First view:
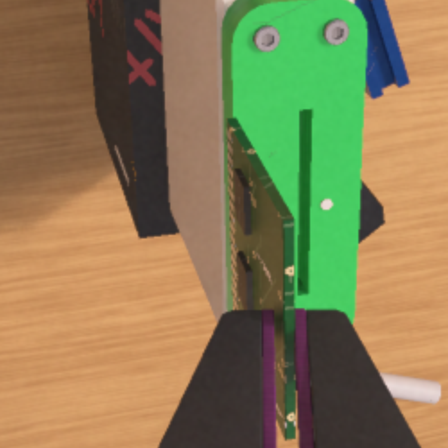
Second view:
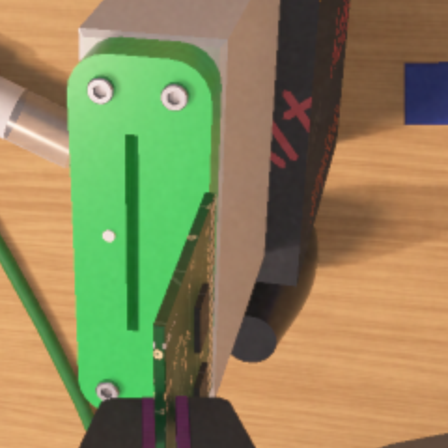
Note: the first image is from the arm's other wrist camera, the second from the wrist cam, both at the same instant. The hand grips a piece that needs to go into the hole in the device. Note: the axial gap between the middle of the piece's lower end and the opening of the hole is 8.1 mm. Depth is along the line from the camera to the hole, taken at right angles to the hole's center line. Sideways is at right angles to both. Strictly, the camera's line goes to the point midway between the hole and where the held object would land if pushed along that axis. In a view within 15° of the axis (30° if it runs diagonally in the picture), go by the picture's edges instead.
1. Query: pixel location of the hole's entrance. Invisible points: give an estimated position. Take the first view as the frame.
(304,206)
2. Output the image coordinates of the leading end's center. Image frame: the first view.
(234,219)
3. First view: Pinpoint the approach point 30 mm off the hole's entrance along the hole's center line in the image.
(361,295)
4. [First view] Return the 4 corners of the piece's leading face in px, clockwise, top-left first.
(225,118), (236,116), (242,311), (232,312)
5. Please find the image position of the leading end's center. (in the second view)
(208,293)
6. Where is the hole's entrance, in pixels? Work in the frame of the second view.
(132,237)
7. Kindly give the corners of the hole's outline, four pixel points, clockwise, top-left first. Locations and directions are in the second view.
(124,133), (138,135), (139,331), (127,330)
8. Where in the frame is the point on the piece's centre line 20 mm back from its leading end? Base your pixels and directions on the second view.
(183,368)
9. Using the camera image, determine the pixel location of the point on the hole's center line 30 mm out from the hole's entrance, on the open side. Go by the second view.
(78,338)
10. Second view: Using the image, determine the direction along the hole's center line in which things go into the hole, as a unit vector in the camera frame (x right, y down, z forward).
[0.27, -0.54, 0.80]
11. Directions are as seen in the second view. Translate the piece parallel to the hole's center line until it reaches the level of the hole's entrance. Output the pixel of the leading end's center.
(218,268)
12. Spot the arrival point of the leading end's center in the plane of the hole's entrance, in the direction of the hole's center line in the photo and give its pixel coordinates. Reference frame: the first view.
(223,197)
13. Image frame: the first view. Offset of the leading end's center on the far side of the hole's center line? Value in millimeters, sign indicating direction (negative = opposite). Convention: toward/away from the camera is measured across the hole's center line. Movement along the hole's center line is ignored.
-10
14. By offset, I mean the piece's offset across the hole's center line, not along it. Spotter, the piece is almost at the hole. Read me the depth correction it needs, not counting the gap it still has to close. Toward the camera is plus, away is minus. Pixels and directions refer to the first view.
-10 mm
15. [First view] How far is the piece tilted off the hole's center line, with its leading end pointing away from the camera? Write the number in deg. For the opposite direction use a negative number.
1.6
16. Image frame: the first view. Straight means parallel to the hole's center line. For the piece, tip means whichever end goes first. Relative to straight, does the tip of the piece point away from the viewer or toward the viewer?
away
